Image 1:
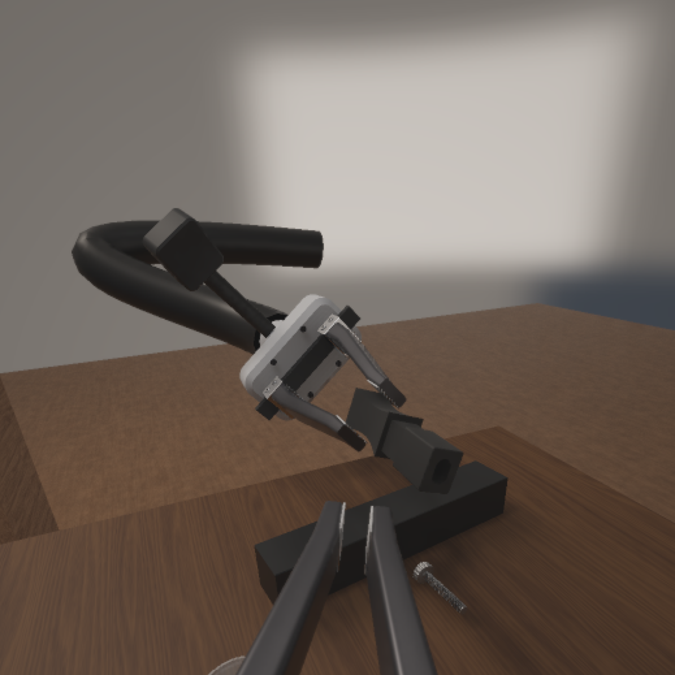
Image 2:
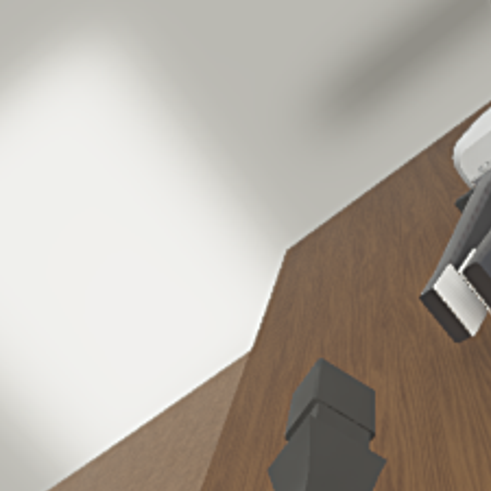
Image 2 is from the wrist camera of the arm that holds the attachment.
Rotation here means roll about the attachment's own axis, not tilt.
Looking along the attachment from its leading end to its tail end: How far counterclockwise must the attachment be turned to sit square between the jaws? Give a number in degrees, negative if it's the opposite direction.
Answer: -28
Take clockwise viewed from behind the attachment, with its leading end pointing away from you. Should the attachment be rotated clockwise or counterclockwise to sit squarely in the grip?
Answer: counterclockwise
